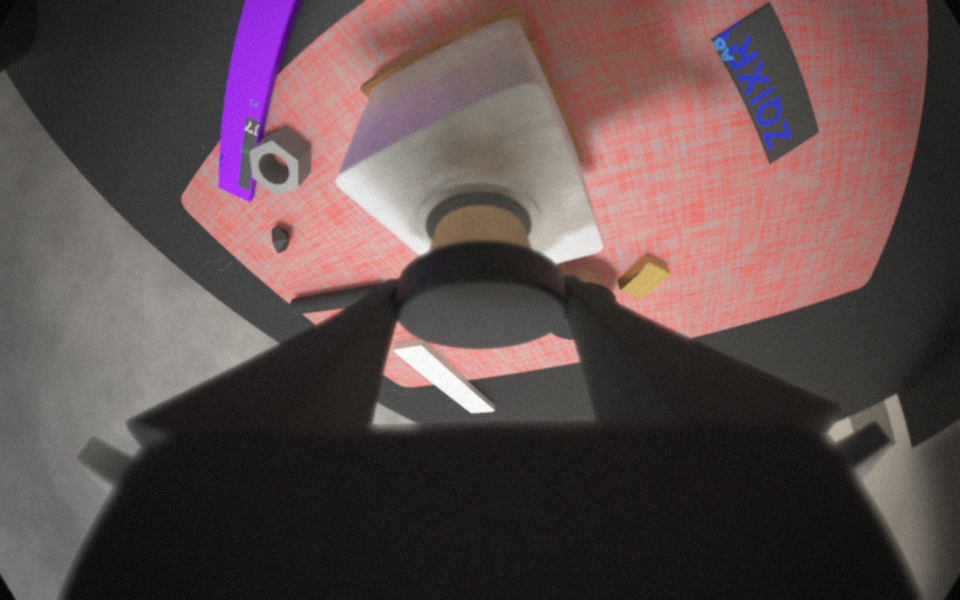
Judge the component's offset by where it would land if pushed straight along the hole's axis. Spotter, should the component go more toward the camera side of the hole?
No
